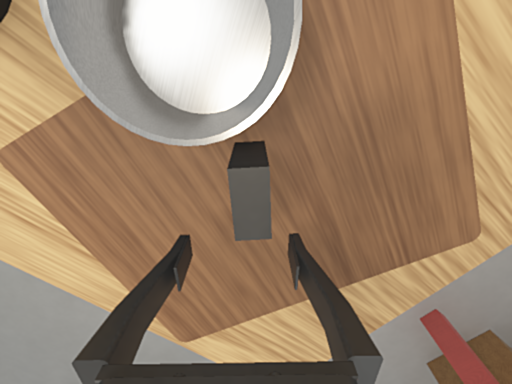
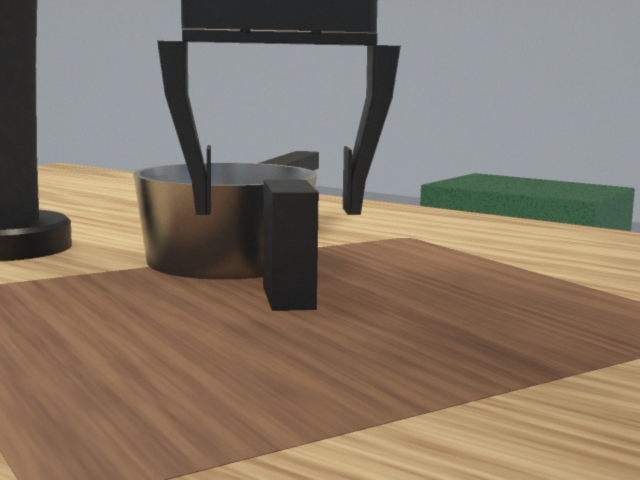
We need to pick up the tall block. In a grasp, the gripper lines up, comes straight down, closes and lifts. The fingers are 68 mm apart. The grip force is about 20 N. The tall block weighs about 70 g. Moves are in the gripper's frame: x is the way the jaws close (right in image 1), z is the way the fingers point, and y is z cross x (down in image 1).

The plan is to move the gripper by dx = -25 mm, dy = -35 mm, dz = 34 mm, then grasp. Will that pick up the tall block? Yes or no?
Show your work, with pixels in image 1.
Open fingertips: [163, 180] and [251, 179]
Their height above the table: 21 mm
Way in: a finger hits the tall block at [253, 193].
Answer: No

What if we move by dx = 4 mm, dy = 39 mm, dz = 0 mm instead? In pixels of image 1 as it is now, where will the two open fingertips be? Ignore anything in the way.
[202, 285] and [290, 284]

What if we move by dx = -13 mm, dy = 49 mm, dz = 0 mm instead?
[182, 295] and [268, 294]

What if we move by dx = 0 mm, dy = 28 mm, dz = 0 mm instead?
[196, 275] and [286, 274]

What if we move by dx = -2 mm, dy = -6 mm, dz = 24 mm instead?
[195, 219] and [282, 218]
